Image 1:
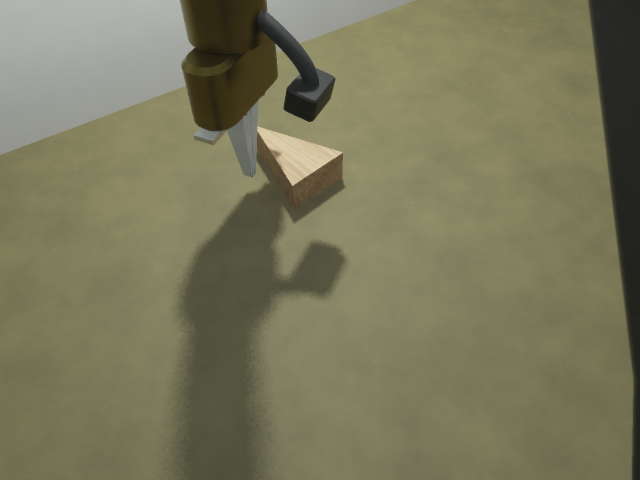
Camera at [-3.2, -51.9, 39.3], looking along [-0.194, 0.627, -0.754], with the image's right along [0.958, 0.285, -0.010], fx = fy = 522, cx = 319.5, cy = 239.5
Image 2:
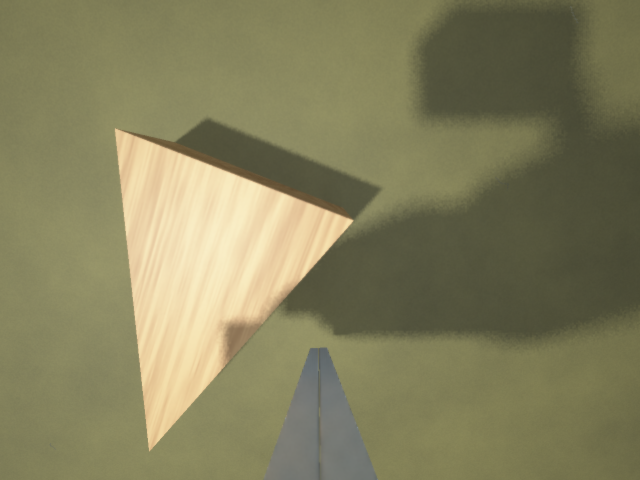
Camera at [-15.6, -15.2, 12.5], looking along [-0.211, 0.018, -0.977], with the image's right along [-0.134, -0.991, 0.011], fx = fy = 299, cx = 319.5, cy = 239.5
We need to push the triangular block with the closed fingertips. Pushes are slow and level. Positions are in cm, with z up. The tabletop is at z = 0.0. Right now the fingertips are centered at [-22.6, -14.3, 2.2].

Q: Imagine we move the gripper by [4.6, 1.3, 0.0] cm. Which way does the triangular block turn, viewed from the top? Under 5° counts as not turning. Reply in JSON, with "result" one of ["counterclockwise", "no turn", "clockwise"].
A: {"result": "counterclockwise"}
